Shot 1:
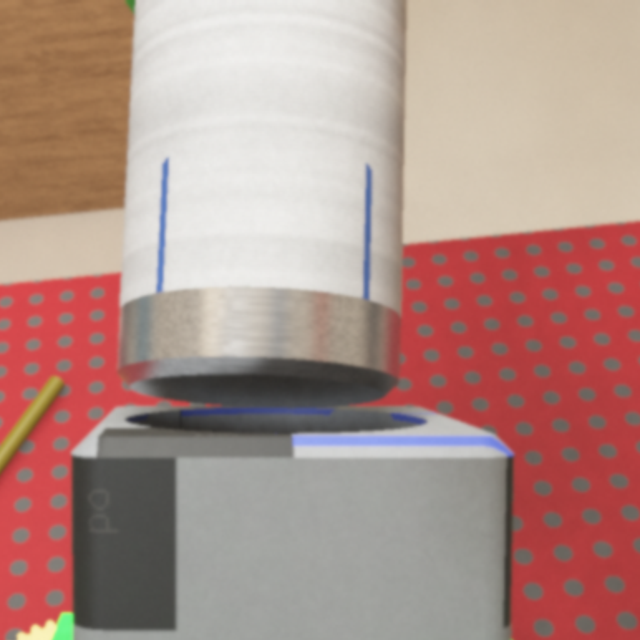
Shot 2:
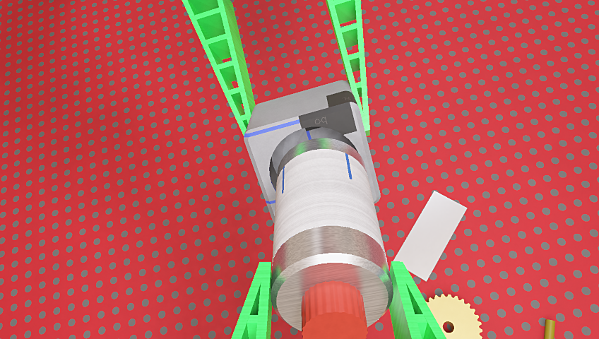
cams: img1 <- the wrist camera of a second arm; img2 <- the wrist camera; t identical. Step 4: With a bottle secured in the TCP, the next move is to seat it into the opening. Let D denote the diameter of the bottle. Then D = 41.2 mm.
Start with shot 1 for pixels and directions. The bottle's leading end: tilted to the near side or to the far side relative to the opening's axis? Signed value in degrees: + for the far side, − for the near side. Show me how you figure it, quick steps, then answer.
If it were straight, the bottle would be seen about 86° from end-on
It's seen about 97° from end-on
Its rear end leans 97 - 86 = 11° to the far side, so its leading end points to the near side
So: -11
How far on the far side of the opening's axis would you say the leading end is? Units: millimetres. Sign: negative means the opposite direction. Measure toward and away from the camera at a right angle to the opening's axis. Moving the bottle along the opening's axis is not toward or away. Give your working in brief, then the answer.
Shot 1: leading end at (256, 392), opening at (274, 418)
Shot 2: leading end at (321, 173), opening at (315, 170)
Let g be the gap along the axis, d the offset away from shot 1's camera, and s the offset to the right in shot 1
s ≈ -2.6 mm
In shot 1 it looks 3.8 mm out along the axis: 1.0 g + 0.09 d = 3.8
In shot 2 it looks 1.6 mm out along the axis: 0.4 g + 0.91 d + 0.13 s = 1.6
Solving: g = 3.8 mm, d = 0.5 mm
So: 0.5
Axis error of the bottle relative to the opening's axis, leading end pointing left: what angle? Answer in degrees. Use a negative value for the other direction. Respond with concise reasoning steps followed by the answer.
Leading end at (256, 392)
50 mm back along its center line: (268, 67)
If it were straight, that would be at (257, 45)
The difference has a component of 10.0 px right
At about 6.78 px/mm, that's 10.0 / 6.78 = 1.5 mm
Its rear end leans asin(1.5 / 50) = 2° that way, so its leading end points left
So: 2
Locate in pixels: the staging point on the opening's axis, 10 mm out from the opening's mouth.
(274, 350)
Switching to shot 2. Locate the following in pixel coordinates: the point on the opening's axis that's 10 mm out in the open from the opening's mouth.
(316, 179)
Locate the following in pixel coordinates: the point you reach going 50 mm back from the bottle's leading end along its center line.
(327, 250)
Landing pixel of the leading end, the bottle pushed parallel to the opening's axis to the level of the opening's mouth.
(321, 170)
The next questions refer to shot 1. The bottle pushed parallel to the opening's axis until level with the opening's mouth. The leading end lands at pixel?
(256, 418)
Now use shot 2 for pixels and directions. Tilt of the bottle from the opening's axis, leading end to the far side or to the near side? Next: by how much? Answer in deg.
Near side, 11 deg
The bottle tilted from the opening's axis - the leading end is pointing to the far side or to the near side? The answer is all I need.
Near side
